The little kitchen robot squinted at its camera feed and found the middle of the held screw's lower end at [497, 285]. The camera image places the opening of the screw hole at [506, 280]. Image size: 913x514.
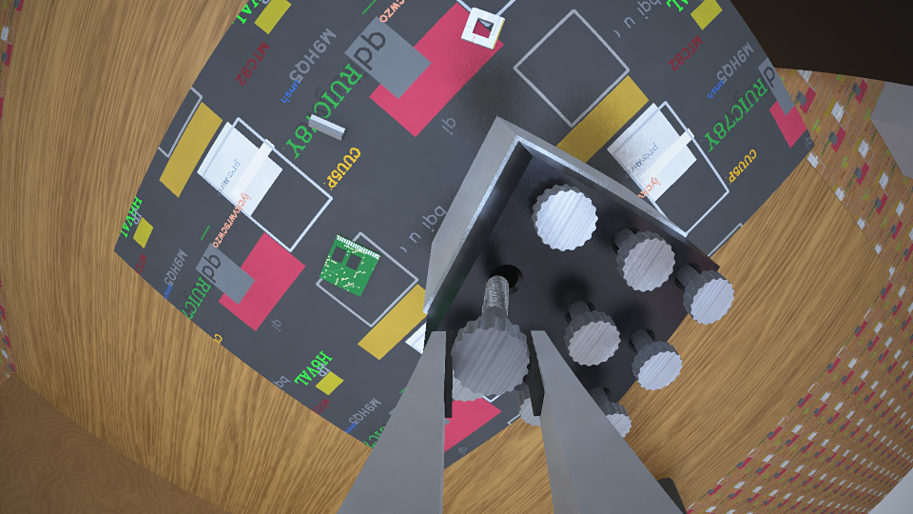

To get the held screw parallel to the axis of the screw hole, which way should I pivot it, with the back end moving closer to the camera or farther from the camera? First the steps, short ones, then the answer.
Tip at [497, 285]
50 mm back along its center line: [492, 337]
If it were straight, that would be at [509, 352]
The difference has a component of 17.6 px closer to the camera
At about 2.38 px/mm, that's 17.6 / 2.38 = 7.4 mm
Its back end leans asin(7.4 / 50) = 9° that way, so its tip points farther from the camera
=> farther

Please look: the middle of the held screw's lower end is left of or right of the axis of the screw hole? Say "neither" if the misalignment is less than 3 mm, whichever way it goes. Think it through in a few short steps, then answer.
Tip at [497, 285], screw hole at [506, 280]
Gap along the axis ≈ 5.5 mm
Pushed straight in, it lands at [496, 280]
Its miss has a component of 9.5 px left
Scale that way ≈ 2.2 px/mm
Offset = 9.5 / 2.2 = 4.3 mm
=> left

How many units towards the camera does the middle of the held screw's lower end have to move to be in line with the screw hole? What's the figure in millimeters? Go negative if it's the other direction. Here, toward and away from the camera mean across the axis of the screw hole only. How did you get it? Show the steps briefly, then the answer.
Tip at [497, 285], screw hole at [506, 280]
Gap along the axis ≈ 5.5 mm
Pushed straight in, it lands at [496, 280]
Its miss has a component of 2.1 px closer to the camera
Scale that way ≈ 1.96 px/mm
Offset = 2.1 / 1.96 = 1.1 mm
=> -1.1
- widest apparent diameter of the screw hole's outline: 25 px
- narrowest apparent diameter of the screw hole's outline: 22 px
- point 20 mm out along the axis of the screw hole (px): [511, 301]
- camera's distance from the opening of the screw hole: 19.8 cm
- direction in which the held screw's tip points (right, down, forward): [0.12, -0.28, 0.95]
